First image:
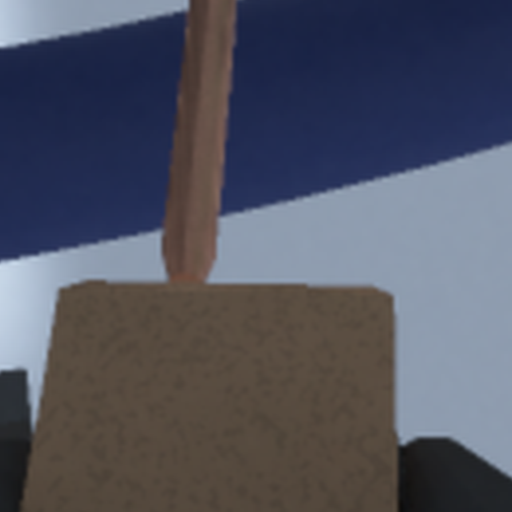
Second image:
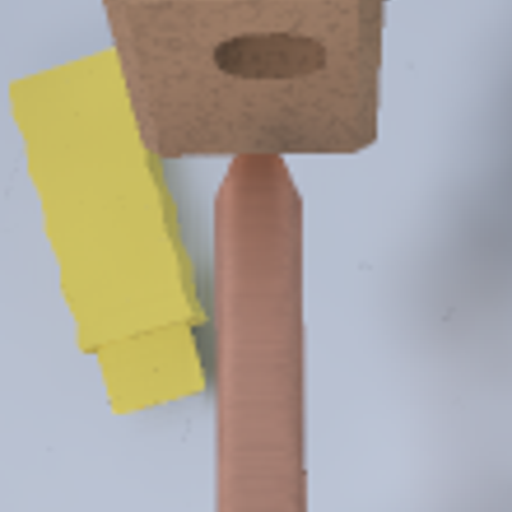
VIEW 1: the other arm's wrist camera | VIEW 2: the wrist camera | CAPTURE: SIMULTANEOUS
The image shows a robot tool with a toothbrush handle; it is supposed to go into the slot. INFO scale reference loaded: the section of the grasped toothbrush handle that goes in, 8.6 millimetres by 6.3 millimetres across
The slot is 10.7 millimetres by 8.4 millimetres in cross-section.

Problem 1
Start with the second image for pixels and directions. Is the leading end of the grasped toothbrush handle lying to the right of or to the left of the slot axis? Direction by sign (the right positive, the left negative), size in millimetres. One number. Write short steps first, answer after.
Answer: Leading end at [257, 161], slot at [271, 57]
Gap along the axis ≈ 5.1 mm
Pushed straight in, it lands at [257, 113]
Its miss has a component of 14.4 px to the left
Scale that way ≈ 10.46 px/mm
Offset = 14.4 / 10.46 = 1.4 mm
Answer: -1.4
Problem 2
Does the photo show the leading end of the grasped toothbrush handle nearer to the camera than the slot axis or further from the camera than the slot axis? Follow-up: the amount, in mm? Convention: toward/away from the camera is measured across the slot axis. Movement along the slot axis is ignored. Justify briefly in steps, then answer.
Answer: The second image: leading end at [257, 161], slot at [271, 57]
The first image: leading end at [185, 284], slot at [279, 319]
Let g be the gap along the axis, d the offset away from the second image's camera, and s the offset to the right in the second image
s ≈ -1.4 mm
In the second image it looks 9.8 mm out along the axis: 0.88 g + 0.47 d = 9.8
In the first image it looks -11.2 mm across the axis (right is positive): -1.0 d - 0.09 s = -11.2
Solving: g = 5.1 mm, d = 11.3 mm
Answer: 11.3 mm further
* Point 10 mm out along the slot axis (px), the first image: [283, 241]
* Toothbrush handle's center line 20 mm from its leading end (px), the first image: [199, 143]
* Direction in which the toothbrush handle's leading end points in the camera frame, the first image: [-0.04, 0.76, -0.65]
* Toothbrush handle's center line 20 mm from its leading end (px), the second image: [259, 356]
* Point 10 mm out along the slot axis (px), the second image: [272, 159]
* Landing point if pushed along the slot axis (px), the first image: [181, 324]
